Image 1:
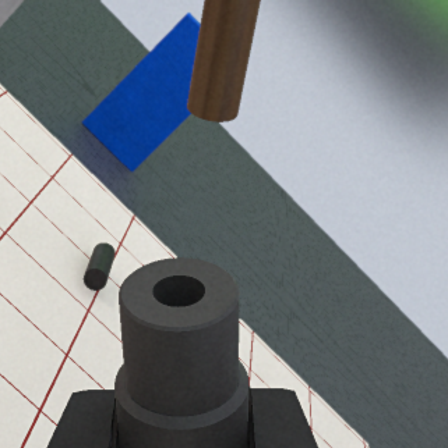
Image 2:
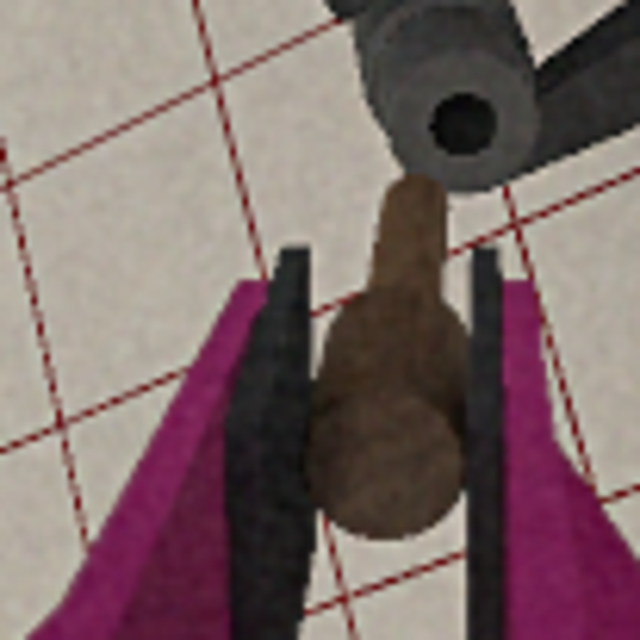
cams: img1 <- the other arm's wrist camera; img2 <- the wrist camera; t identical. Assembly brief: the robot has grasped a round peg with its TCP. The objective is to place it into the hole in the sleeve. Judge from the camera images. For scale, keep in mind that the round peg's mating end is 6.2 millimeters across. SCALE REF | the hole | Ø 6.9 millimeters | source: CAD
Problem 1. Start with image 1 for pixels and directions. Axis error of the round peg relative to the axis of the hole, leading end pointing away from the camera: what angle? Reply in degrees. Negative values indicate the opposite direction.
-0.9
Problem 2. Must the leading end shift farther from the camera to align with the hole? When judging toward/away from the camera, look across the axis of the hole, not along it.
no
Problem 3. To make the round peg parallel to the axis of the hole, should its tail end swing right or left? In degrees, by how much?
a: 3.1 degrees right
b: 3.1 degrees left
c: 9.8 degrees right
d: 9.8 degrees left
d
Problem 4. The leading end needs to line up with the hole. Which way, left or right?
left
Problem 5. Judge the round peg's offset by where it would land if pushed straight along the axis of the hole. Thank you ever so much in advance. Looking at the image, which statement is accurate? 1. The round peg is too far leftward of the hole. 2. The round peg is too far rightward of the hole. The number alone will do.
2
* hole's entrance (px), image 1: (178, 290)
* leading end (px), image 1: (212, 109)
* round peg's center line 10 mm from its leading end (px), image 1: (226, 30)
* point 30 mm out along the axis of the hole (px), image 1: (172, 77)
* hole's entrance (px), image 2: (463, 125)
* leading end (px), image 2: (415, 207)
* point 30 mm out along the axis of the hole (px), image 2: (498, 239)
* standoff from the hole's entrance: 23.3 mm
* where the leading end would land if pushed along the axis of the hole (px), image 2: (395, 121)
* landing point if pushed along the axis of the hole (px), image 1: (213, 266)
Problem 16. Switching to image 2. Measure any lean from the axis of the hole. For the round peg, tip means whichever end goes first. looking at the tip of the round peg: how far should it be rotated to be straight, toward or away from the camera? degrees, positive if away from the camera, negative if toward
-8.7°
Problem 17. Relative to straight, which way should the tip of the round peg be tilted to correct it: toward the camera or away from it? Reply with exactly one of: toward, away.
toward
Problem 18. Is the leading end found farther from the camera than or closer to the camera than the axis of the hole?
closer
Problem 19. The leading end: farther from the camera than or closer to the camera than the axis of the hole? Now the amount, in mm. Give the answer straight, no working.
2.3 mm closer
